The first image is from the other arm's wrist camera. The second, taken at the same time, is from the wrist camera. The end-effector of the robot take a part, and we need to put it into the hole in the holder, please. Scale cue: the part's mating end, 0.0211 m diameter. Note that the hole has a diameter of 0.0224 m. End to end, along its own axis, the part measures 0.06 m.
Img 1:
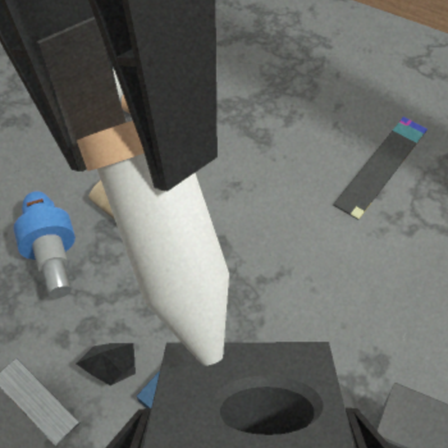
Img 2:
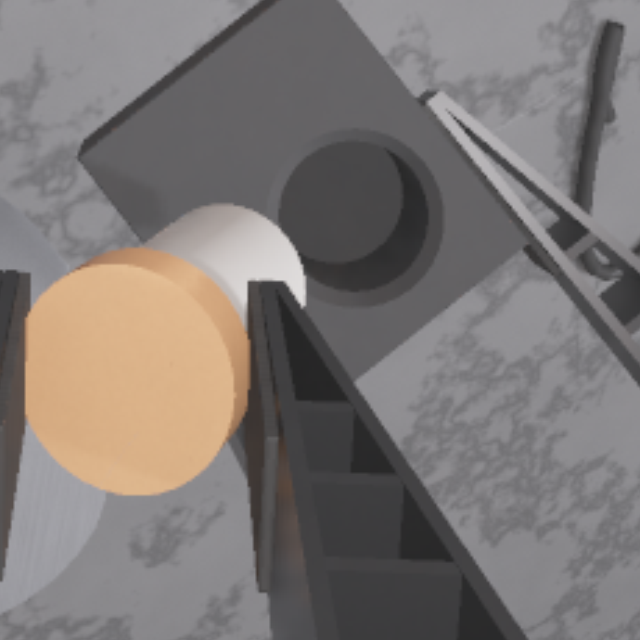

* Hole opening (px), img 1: (267, 403)
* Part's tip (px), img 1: (212, 360)
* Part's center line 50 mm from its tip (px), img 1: (143, 163)
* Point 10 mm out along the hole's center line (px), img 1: (267, 365)
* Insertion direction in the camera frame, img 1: [0.01, 0.96, 0.29]
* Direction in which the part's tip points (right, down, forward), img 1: [0.31, 0.94, 0.14]
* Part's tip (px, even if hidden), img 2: (264, 249)
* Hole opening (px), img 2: (355, 218)
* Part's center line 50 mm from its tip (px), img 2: (151, 353)
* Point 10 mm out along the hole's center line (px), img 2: (364, 228)
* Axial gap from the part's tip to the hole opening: 8.1 mm
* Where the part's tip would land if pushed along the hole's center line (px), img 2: (260, 240)
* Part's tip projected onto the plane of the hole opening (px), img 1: (213, 390)

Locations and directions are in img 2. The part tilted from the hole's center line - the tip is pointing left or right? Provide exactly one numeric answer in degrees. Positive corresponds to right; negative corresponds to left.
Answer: 19

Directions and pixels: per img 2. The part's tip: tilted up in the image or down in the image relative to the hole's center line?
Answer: Up

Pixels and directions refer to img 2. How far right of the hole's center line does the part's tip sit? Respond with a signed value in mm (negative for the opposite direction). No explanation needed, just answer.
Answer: -14.0

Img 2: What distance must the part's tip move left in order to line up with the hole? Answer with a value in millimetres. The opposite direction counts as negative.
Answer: -14.0

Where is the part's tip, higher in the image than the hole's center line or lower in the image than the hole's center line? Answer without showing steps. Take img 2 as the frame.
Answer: Lower

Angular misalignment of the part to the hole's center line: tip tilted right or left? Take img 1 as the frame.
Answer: Right

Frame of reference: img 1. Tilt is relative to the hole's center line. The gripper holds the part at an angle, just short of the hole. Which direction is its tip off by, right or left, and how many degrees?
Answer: Right, 18 degrees
